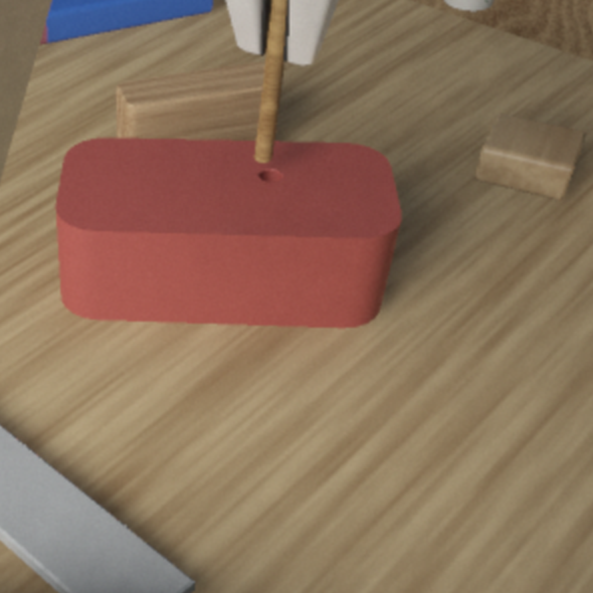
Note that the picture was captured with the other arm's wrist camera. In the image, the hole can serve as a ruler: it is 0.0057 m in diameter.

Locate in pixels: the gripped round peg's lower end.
(263, 159)

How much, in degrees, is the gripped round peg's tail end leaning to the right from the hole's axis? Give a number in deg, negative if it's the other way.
+1

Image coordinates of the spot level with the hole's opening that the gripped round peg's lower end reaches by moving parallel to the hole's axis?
(261, 172)

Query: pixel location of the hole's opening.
(270, 175)

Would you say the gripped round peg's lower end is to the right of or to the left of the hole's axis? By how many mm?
2 mm left

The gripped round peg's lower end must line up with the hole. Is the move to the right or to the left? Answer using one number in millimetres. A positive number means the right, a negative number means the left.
+2

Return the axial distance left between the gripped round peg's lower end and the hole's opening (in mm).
4

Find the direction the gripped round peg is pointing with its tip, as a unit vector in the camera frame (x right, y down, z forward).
[0.02, 0.64, 0.77]

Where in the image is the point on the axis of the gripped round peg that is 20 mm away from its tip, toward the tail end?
(271, 89)
